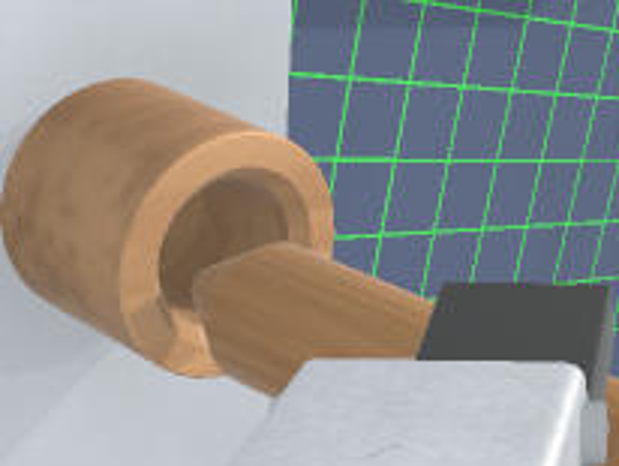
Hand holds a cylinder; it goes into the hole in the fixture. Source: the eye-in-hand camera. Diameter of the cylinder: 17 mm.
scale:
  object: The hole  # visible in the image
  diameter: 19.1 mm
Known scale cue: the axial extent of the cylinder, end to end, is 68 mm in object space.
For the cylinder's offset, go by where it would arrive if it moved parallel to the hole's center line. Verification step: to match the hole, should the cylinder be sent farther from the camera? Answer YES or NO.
YES
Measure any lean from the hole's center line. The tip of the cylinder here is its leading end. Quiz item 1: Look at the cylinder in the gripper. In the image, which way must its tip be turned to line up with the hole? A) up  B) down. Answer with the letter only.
A
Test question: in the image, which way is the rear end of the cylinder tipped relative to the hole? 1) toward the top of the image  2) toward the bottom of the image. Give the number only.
1
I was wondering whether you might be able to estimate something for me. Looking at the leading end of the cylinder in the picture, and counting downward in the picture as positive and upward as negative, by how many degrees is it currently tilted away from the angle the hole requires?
+2°
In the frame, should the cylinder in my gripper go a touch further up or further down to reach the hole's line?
up
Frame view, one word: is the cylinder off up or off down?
down
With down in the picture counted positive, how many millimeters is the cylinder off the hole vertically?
4.5 mm
